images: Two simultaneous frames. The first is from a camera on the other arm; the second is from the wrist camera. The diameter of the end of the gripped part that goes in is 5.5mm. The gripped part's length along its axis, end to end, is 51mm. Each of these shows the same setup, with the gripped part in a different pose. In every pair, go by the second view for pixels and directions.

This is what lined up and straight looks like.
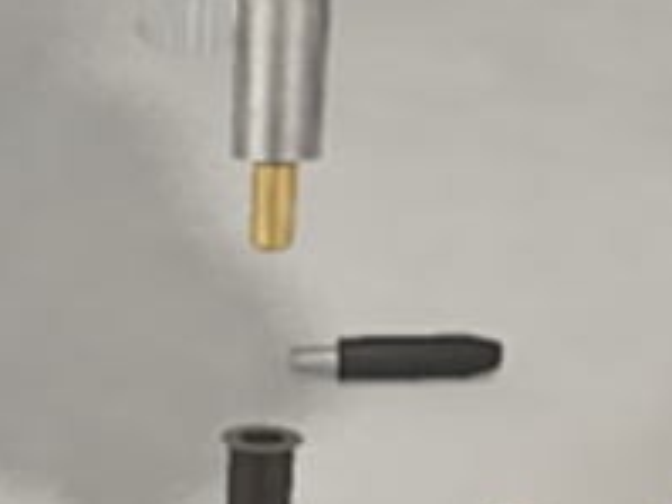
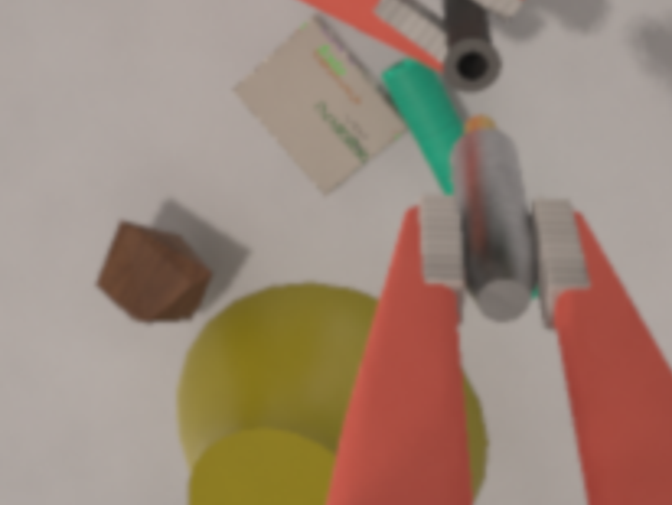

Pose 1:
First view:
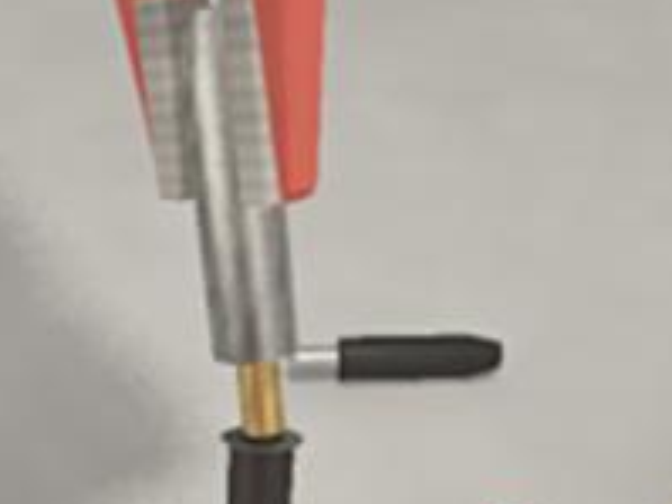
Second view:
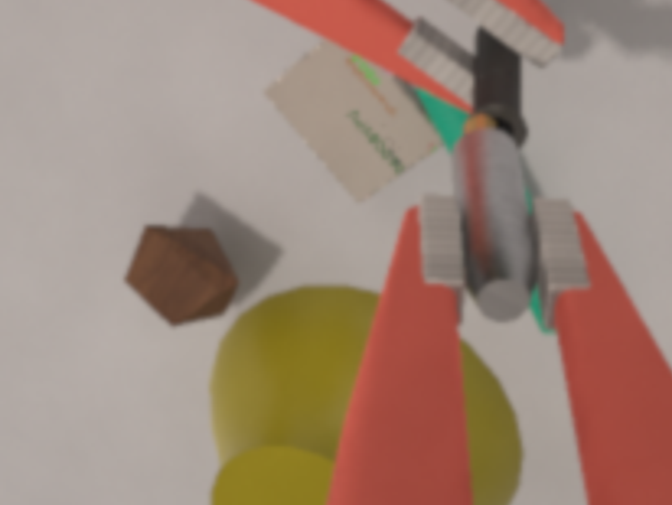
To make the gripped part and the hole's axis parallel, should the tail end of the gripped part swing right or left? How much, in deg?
5° left
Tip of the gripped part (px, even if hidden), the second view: (480, 126)

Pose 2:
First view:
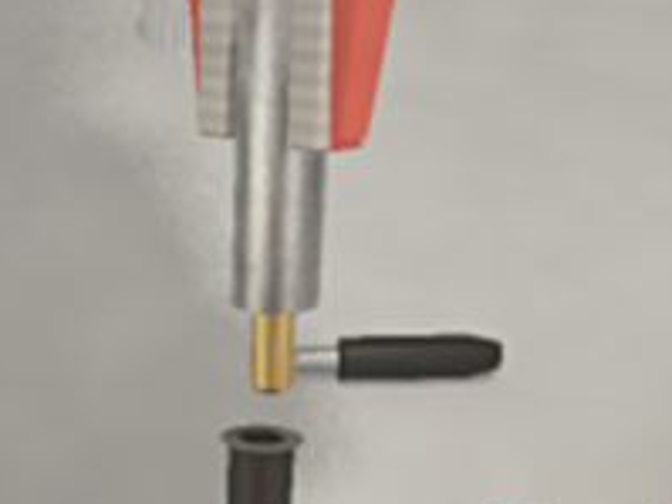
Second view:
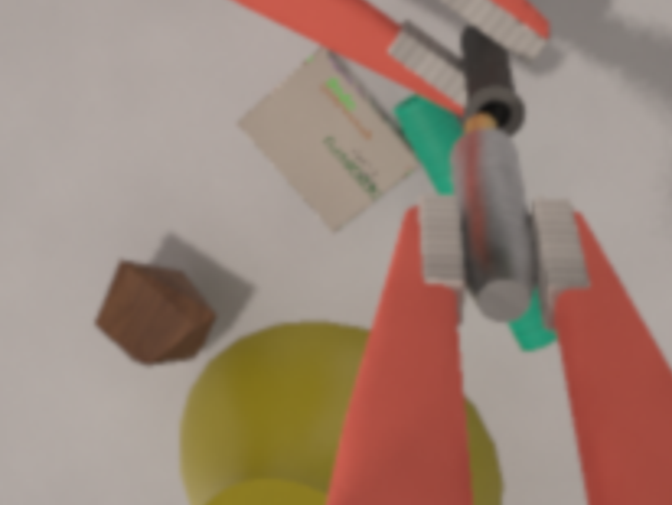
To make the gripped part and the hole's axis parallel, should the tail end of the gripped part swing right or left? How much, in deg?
0°
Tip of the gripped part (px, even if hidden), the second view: (480, 126)

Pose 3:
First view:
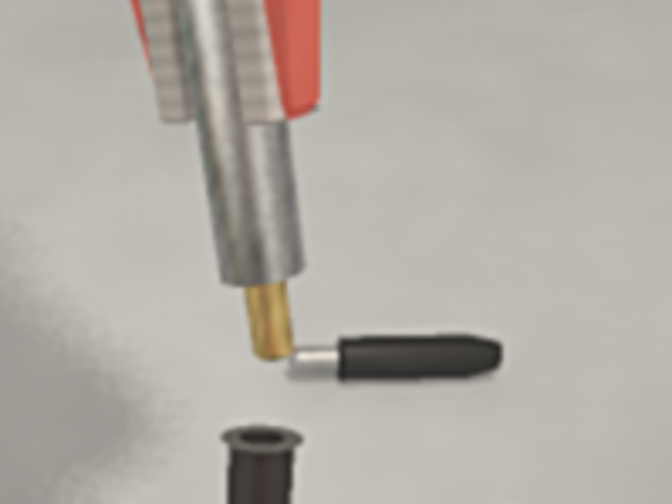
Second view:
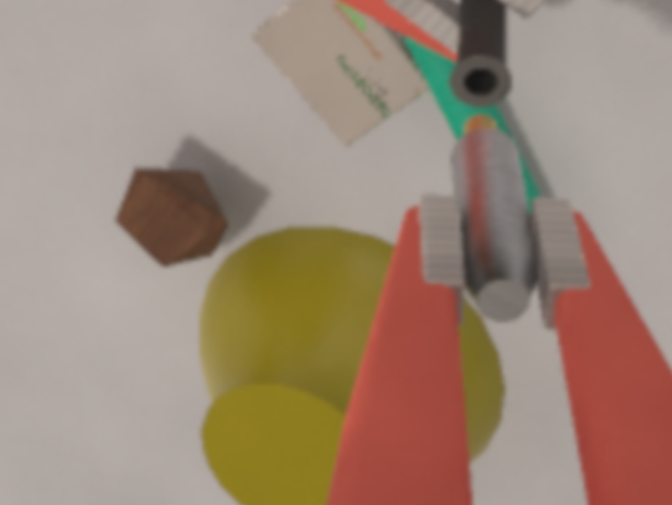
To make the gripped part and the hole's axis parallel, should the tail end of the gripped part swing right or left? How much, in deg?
4° left
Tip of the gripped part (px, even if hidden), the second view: (480, 126)

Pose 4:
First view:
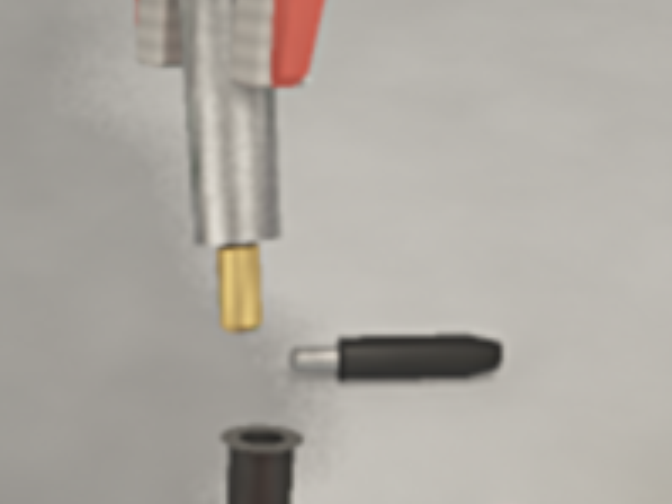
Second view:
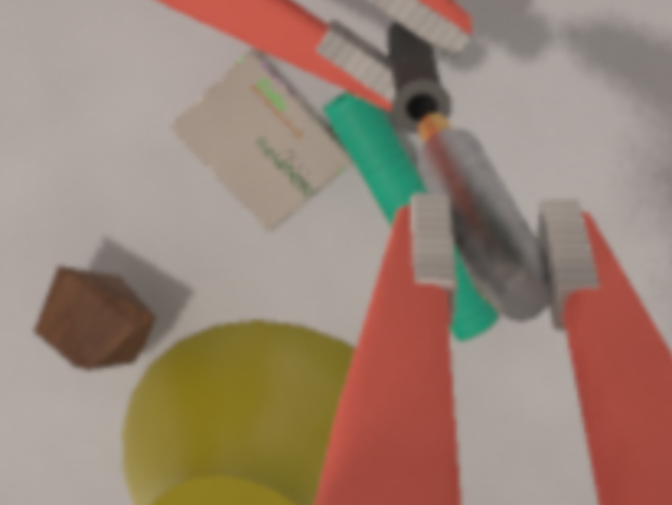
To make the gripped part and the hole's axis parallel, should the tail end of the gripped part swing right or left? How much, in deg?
8° left
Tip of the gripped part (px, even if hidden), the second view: (433, 126)

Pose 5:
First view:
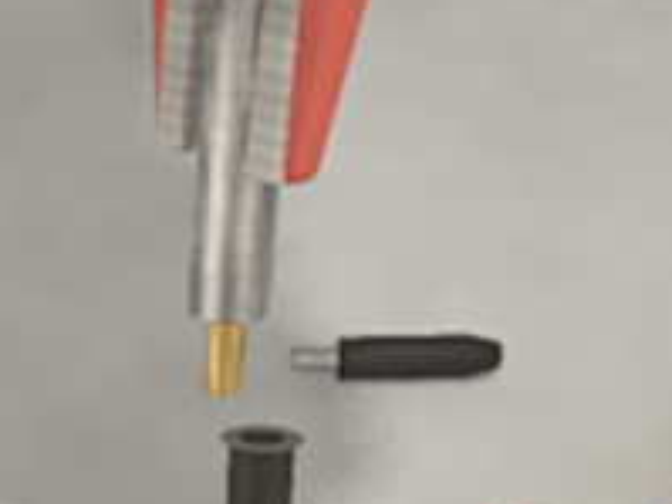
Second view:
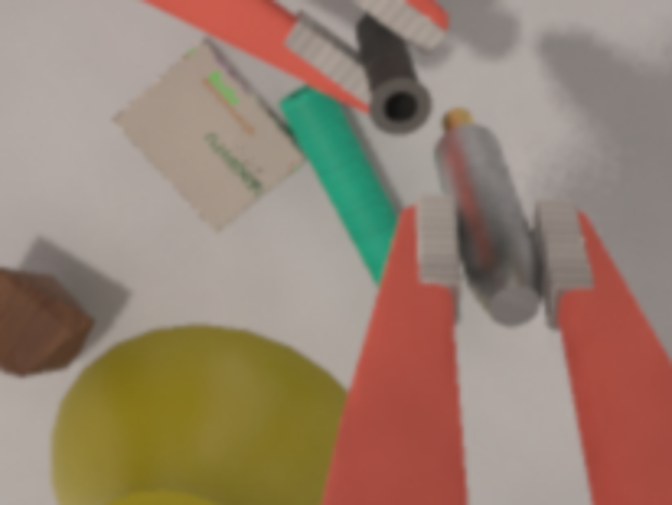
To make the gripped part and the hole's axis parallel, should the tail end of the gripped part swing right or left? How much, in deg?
2° right
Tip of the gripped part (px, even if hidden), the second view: (456, 119)
